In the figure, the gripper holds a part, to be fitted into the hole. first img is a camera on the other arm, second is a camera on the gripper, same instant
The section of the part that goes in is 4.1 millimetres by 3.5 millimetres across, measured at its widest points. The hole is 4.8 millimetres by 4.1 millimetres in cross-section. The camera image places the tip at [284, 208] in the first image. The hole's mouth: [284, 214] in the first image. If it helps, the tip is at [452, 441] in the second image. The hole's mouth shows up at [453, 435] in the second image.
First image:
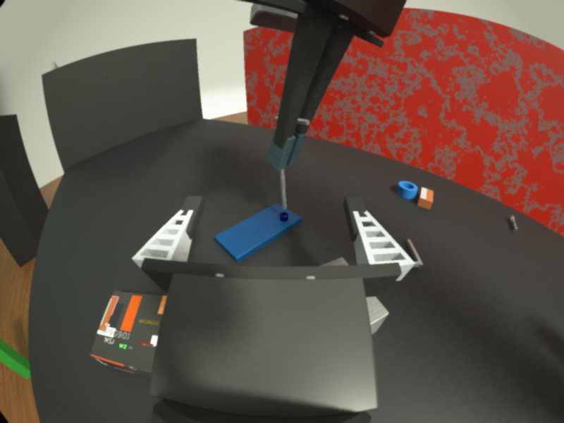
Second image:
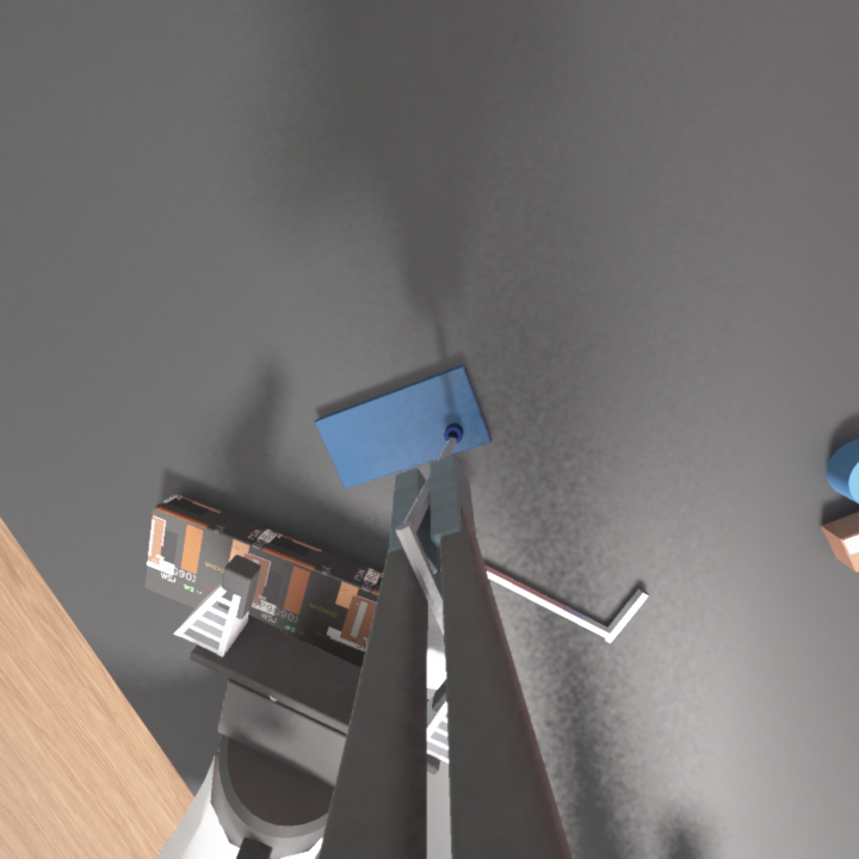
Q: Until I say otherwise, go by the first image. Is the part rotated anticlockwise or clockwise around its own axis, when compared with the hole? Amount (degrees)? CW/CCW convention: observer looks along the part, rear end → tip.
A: Can't tell exactly from this view: somewhere between 4 degrees clockwise and 28 degrees anticlockwise. A closer look or another angle would help.

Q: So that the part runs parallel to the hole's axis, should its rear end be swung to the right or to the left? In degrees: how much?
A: Right, 2 degrees

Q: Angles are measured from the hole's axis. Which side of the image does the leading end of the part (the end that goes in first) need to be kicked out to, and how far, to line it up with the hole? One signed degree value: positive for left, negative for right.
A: 2°

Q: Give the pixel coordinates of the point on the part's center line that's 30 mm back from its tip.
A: [282, 178]

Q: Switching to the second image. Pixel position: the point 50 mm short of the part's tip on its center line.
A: [430, 486]

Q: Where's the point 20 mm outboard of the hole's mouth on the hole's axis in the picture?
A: [447, 450]

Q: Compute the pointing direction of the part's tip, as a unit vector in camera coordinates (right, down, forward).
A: [0.19, -0.25, 0.95]

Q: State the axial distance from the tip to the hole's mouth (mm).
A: 6.3 mm

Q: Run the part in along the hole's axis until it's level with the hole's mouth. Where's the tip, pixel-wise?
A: [454, 437]

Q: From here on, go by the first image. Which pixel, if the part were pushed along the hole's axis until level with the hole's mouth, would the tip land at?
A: [284, 214]
